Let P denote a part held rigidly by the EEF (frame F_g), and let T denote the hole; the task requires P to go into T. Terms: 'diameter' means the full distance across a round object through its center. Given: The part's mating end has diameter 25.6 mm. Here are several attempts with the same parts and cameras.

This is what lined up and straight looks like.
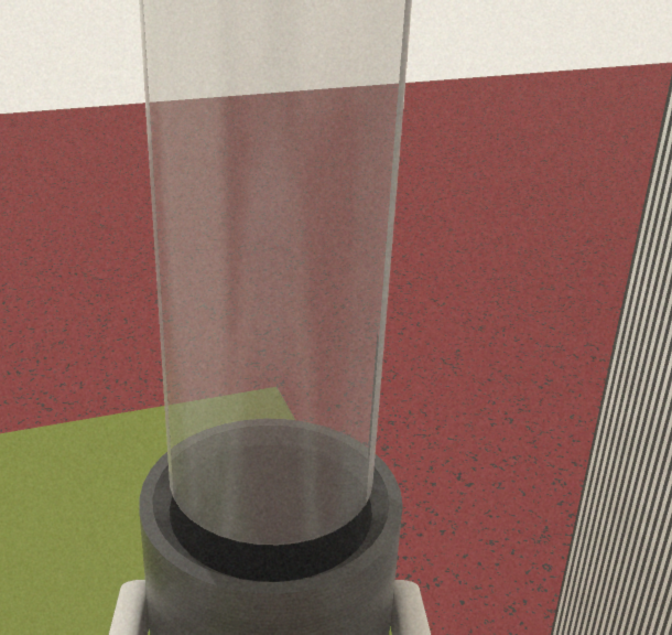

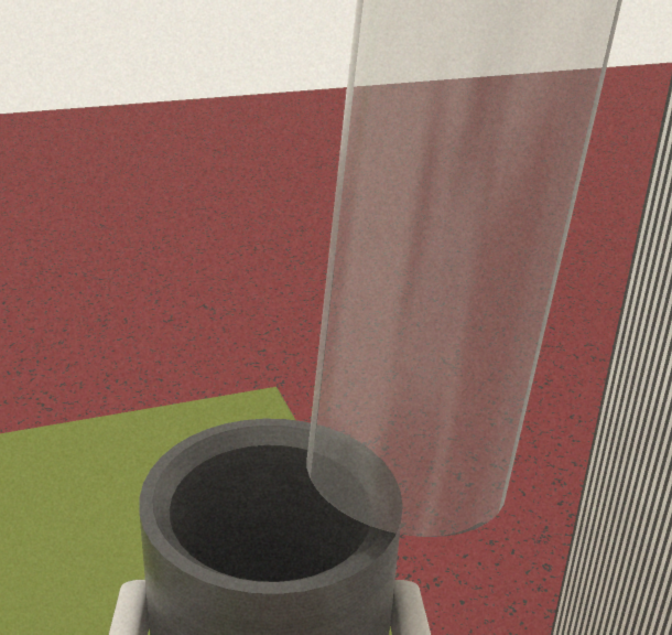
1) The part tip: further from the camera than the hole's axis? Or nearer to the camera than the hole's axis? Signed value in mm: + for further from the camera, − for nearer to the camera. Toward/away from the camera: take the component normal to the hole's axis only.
4.0

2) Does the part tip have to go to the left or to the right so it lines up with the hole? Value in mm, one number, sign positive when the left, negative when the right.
17.0

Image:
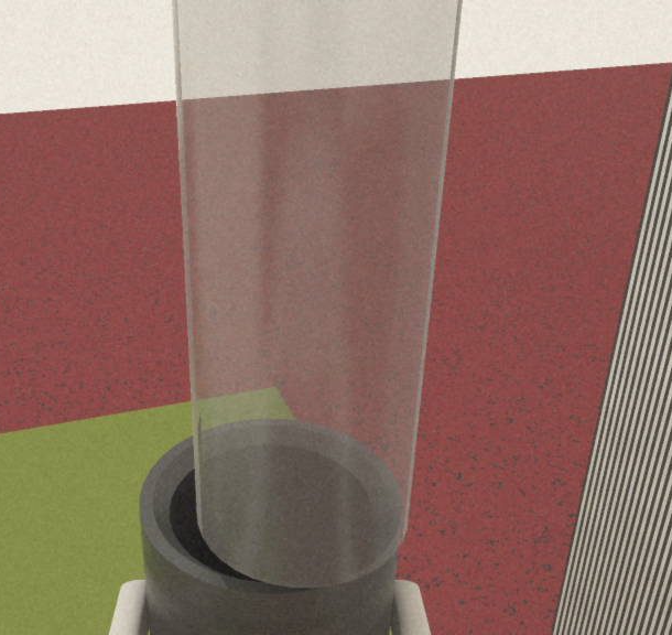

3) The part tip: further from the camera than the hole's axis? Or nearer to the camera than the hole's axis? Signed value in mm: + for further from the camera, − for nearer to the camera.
-4.8

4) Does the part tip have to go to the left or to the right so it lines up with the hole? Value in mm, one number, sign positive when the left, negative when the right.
3.9

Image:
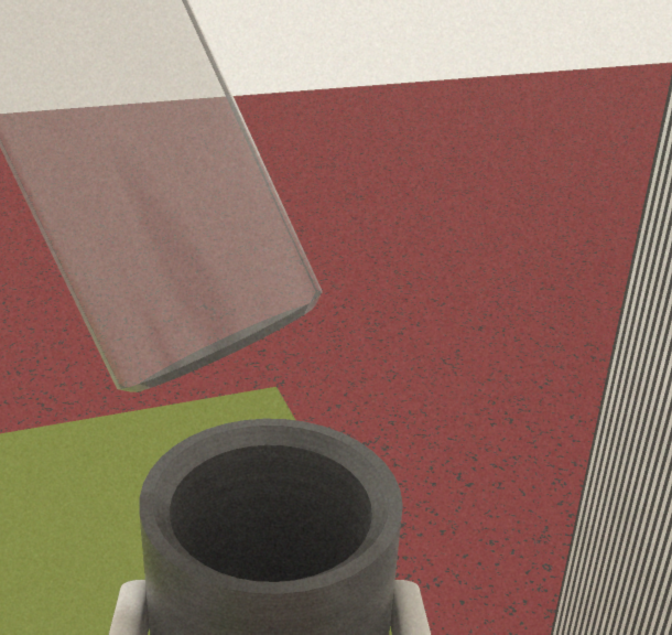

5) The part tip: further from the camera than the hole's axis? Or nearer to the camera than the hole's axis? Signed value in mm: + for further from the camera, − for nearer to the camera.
-1.3

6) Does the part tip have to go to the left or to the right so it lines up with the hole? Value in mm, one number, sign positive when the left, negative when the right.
-5.6

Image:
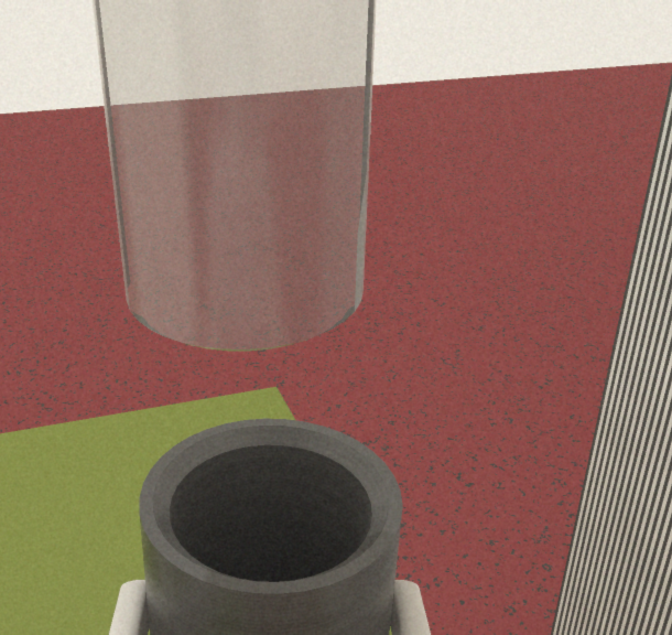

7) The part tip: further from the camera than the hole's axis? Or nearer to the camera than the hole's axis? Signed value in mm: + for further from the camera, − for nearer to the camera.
-2.0

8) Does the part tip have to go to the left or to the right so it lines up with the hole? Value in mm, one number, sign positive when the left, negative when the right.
-3.0

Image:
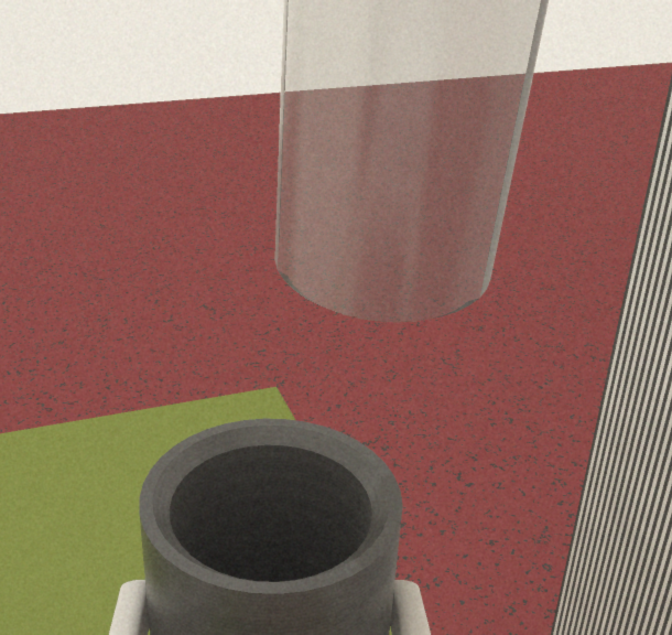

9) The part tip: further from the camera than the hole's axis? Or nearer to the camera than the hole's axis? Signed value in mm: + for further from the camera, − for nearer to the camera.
8.6

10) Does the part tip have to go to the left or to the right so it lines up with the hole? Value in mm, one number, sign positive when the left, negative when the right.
12.4

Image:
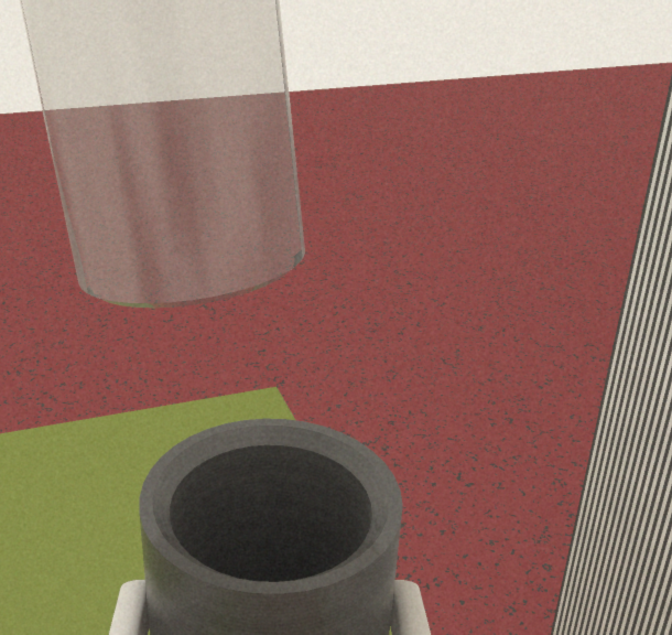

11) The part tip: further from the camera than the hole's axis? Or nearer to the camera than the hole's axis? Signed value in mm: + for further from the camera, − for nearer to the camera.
2.7

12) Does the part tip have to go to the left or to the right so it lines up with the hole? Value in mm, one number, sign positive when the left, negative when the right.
-8.8

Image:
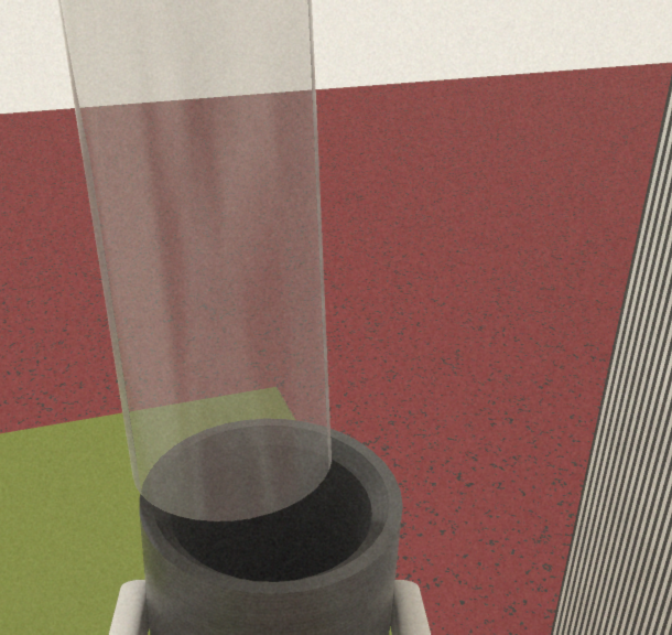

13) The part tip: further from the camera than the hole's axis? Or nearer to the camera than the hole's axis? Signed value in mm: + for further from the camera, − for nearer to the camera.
2.6

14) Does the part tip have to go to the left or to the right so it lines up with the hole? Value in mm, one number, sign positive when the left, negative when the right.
-4.9
